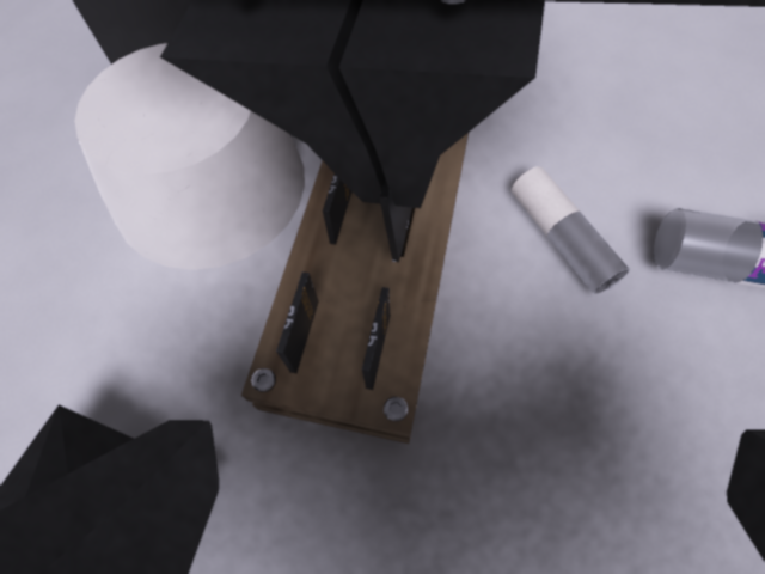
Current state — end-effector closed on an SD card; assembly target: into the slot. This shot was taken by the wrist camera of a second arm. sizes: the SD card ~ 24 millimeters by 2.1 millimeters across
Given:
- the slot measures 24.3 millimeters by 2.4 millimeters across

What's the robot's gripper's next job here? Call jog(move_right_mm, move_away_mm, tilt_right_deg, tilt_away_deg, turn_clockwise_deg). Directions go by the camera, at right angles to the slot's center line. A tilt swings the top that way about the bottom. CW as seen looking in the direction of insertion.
jog(1.2, 8.2, 6, -1, 0)
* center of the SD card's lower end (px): (403, 229)
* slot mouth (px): (407, 226)
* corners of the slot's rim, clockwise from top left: (411, 196), (417, 197), (404, 257), (396, 256)
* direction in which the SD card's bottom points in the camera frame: [0.12, 0.45, 0.88]
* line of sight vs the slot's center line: 32.8°
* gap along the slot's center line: 11 mm
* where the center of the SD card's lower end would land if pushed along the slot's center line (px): (403, 246)
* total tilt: 5.6°
